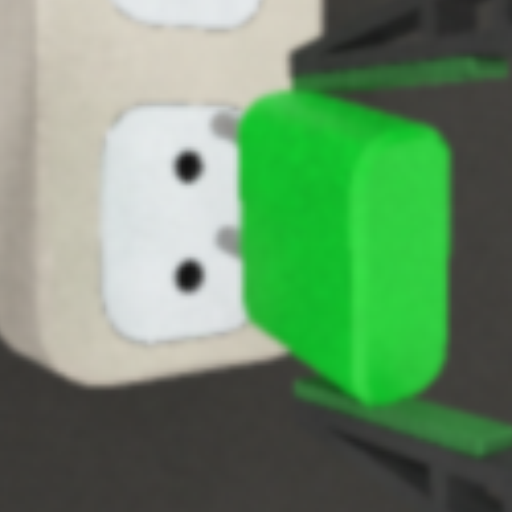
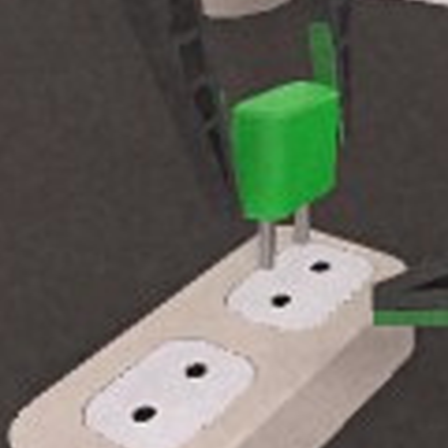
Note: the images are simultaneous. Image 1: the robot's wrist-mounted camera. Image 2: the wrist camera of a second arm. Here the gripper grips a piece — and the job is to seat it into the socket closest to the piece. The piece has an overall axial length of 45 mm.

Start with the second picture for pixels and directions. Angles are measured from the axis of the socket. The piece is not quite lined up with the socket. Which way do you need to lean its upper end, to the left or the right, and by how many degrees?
To the left, 9°
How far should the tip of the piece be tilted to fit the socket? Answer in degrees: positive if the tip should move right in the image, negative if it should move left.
+9°
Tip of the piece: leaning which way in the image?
Left
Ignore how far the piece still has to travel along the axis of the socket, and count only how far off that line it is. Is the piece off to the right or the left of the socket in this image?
The left
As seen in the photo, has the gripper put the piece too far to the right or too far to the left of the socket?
It has put it too far to the left.
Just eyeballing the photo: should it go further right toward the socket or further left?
It should go further right.
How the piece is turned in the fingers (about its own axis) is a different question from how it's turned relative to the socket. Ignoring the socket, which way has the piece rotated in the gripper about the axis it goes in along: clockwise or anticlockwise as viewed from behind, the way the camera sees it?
anticlockwise
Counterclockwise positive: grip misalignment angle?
+10°
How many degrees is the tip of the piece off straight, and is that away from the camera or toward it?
9°, toward the camera
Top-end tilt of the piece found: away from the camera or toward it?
The top end is tilted 9° away from the camera.
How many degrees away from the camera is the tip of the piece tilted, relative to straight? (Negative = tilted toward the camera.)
-9°
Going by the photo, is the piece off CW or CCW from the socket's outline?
It's off 10° CCW.
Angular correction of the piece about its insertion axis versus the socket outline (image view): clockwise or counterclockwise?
clockwise
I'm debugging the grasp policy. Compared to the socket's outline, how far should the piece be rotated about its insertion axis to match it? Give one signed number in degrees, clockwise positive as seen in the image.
10°
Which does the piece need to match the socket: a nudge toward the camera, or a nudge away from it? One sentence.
It needs a nudge away from the camera.
